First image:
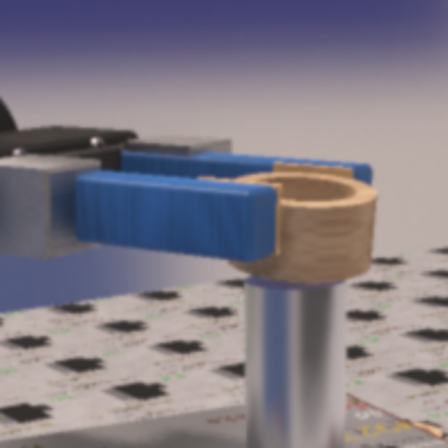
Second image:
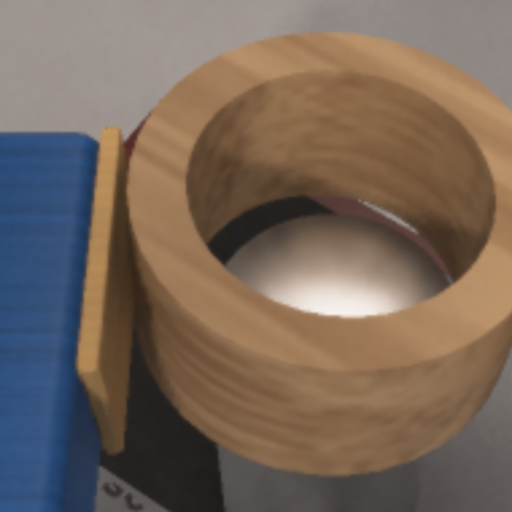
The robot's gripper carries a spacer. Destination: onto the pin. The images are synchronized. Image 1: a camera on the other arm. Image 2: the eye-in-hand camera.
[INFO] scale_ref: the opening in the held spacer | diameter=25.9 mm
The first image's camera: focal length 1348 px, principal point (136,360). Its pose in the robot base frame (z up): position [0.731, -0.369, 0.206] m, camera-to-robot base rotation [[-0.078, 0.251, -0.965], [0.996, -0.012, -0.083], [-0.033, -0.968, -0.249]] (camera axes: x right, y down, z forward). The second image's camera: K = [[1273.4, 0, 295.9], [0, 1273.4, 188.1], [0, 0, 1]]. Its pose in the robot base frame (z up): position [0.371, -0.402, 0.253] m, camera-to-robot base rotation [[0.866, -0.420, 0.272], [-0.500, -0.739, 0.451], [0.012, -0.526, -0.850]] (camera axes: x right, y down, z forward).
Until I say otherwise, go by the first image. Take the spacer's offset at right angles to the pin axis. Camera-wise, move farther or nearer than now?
Nearer
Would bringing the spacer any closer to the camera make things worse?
No
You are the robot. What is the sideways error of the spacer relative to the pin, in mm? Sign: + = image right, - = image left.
+0.7 mm
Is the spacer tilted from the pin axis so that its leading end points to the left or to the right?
Left
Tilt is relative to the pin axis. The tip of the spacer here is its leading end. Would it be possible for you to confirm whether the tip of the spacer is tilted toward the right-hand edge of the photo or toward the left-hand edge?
It is tilted toward the left-hand edge.
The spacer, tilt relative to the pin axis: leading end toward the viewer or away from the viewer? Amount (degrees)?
Away, 6°
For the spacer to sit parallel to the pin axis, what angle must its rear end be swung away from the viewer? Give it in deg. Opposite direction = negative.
6
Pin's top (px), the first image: (295,279)
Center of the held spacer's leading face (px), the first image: (297,261)
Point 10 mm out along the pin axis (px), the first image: (294,239)
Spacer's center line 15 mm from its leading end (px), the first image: (301,202)
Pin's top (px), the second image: (333,324)
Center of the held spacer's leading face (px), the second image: (323,303)
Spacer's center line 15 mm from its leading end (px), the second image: (337,208)
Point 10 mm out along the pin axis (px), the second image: (337,276)
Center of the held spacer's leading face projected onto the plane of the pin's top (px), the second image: (322,322)
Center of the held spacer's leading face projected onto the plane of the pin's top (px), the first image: (297,278)
